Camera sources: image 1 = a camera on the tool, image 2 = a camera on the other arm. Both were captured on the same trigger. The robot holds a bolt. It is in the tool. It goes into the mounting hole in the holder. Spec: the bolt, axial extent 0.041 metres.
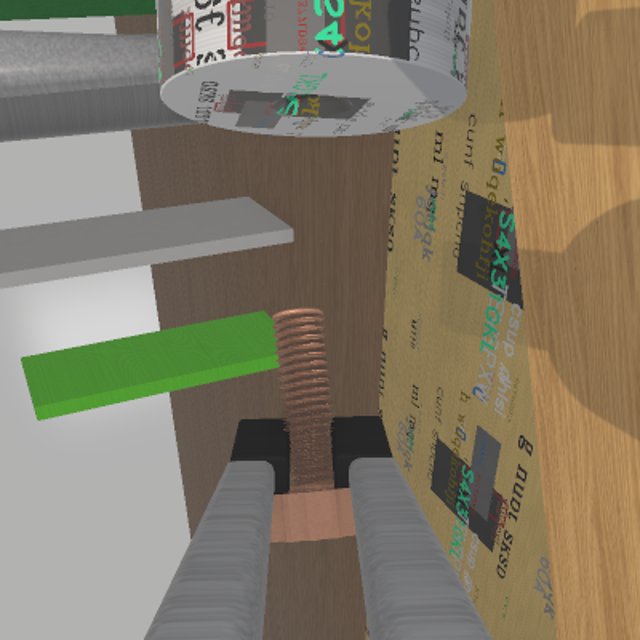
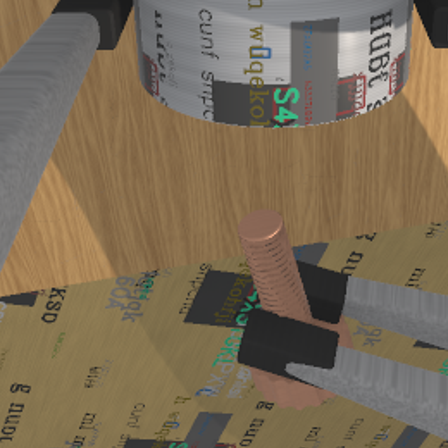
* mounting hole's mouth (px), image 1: (312, 105)
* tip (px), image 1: (297, 313)
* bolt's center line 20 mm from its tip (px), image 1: (308, 420)
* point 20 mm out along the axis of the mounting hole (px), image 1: (311, 228)
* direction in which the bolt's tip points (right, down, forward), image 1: [-0.10, -0.99, -0.03]
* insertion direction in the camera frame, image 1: [0.01, -0.97, -0.24]
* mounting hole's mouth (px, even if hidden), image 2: (266, 64)
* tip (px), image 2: (259, 223)
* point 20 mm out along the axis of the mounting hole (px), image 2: (267, 154)
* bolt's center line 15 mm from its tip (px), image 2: (276, 278)
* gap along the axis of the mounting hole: 0.0349 m
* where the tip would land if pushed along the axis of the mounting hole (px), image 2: (257, 68)
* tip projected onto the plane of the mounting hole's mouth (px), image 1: (298, 107)
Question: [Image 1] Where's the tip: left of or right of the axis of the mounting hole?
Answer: left
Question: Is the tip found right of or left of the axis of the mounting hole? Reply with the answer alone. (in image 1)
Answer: left
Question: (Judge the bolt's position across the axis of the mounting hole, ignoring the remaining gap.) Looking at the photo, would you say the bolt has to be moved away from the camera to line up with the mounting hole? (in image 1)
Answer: No
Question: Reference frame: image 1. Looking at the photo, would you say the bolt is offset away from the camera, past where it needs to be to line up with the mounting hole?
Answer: Yes
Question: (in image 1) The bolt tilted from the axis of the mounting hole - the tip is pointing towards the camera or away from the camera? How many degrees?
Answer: 12.7° away
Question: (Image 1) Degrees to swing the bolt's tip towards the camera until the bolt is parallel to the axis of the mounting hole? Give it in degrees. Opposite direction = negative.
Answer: +12.7
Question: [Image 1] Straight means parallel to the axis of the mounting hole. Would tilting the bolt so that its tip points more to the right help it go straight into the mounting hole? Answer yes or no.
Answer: yes
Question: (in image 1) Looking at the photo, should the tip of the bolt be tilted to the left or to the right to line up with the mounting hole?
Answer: To the right.
